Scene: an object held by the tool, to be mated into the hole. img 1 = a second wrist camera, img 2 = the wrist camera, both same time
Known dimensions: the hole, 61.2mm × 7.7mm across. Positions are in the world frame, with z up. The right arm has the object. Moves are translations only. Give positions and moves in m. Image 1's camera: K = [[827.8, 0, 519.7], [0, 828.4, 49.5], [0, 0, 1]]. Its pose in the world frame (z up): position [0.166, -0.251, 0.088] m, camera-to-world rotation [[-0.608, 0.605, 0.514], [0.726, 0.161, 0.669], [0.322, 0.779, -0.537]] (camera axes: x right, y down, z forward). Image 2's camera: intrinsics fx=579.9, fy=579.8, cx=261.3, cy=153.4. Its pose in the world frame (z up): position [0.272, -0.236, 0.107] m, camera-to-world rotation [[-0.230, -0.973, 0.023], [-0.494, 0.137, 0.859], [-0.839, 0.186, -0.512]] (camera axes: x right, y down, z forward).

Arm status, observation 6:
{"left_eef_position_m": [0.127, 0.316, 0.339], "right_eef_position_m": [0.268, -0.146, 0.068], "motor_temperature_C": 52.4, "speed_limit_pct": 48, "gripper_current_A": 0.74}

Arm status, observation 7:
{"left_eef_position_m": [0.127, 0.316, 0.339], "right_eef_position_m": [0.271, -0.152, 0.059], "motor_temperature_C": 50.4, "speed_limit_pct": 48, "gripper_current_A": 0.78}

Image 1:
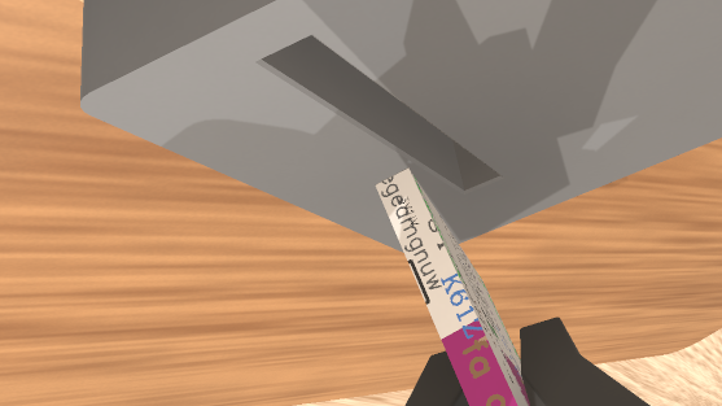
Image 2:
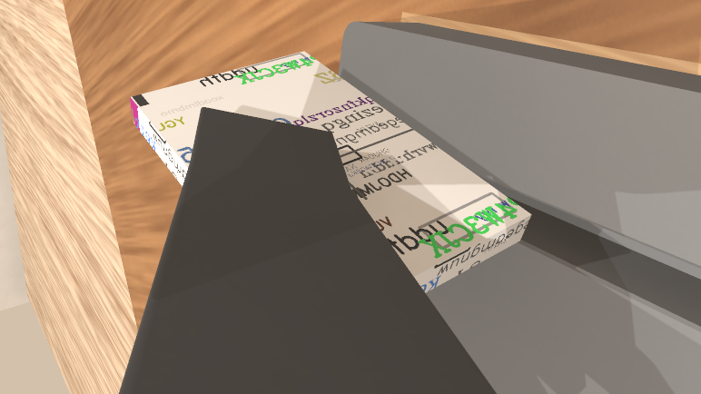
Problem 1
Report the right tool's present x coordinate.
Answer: 0.271 m
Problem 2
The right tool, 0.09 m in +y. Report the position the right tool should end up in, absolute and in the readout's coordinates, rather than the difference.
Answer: [0.271, -0.062, 0.059]
